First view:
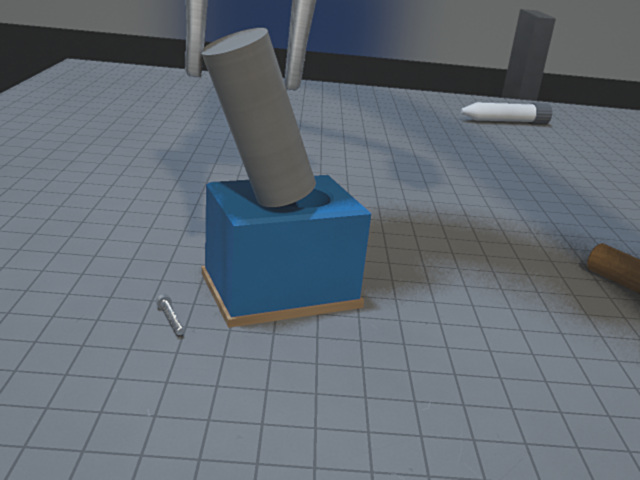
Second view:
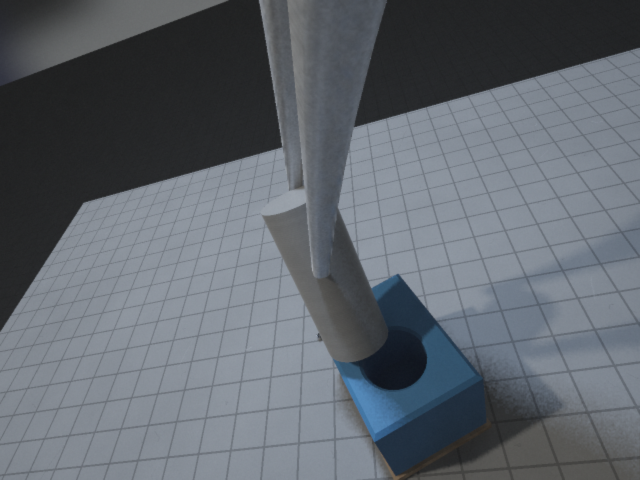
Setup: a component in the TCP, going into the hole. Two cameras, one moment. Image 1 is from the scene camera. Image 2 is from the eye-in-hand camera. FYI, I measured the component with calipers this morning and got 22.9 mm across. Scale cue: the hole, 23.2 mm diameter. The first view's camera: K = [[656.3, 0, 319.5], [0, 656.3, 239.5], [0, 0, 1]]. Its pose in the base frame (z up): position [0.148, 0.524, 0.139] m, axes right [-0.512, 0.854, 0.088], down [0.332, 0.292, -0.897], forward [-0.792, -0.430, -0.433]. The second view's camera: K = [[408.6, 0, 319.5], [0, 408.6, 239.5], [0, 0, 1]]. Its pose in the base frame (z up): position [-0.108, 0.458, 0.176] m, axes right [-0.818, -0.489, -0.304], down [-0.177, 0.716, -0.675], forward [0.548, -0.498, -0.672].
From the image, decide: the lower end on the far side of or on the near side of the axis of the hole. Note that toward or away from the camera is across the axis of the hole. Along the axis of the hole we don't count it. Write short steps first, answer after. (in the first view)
The first view: lower end at x=286, y=190, hole at x=301, y=194
The second view: lower end at x=357, y=339, hole at x=393, y=357
Let g be the gap along the axis, d the offset away from the first view's camera, and s the offset to the right in the first view
s ≈ -6.0 mm
In the first view it looks 1.1 mm out along the axis: 0.93 g + 0.37 d = 1.1
In the second view it looks -9.7 mm across the axis (right is positive): 0.98 d - 0.2 s = -9.7
Solving: g = 5.6 mm, d = -11.1 mm
So: near side
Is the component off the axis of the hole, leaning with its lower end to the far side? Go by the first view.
yes
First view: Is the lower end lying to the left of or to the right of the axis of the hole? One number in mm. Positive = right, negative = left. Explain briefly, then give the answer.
Lower end at x=286, y=190, hole at x=301, y=194
Gap along the axis ≈ 5.7 mm
Pushed straight in, it lands at x=285, y=204
Its miss has a component of 15.6 px left
Scale that way ≈ 2.61 px/mm
Offset = 15.6 / 2.61 = 6.0 mm
So: -6.0
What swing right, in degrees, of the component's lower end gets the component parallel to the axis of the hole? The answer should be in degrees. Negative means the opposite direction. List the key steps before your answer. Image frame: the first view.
Lower end at x=286, y=190
50 mm back along its center line: x=241, y=61
If it were straight, that would be at x=295, y=53
The difference has a component of 53.2 px left
At about 2.99 px/mm, that's 53.2 / 2.99 = 17.8 mm
Its upper end leans asin(17.8 / 50) = 21° that way, so its lower end points right
So: -21
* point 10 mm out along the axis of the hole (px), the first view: x=303, y=170
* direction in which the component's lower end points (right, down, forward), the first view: [0.27, 0.82, 0.51]
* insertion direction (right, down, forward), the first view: [-0.09, 0.90, 0.43]
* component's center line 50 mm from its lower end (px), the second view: x=303, y=217
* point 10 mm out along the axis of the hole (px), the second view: x=387, y=342
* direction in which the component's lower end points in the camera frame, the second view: [0.38, 0.86, 0.35]
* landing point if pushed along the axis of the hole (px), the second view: x=361, y=347
